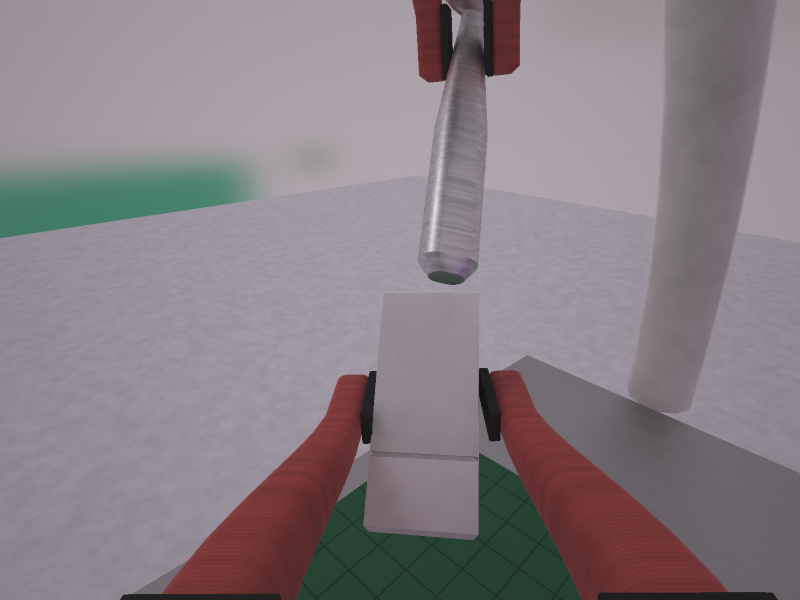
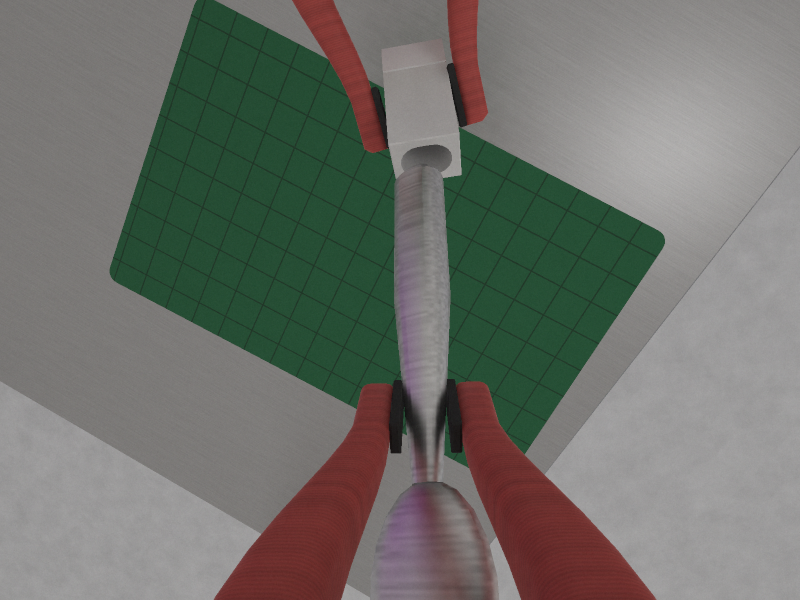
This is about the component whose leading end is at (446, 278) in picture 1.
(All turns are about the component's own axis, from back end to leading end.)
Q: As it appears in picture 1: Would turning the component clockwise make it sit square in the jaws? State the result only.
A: no

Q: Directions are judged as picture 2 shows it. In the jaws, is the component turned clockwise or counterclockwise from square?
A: counterclockwise

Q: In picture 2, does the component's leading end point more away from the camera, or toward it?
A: away

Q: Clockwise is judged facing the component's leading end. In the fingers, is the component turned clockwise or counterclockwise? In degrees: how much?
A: 27° clockwise
